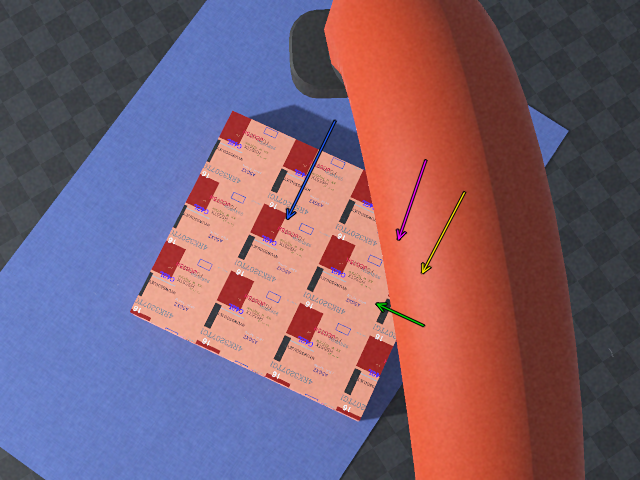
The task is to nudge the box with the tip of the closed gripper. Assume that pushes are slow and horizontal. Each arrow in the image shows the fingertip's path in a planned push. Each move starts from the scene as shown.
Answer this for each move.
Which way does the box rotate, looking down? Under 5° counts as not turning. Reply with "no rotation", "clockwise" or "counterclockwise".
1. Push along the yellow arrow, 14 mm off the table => clockwise
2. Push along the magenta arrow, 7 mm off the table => clockwise
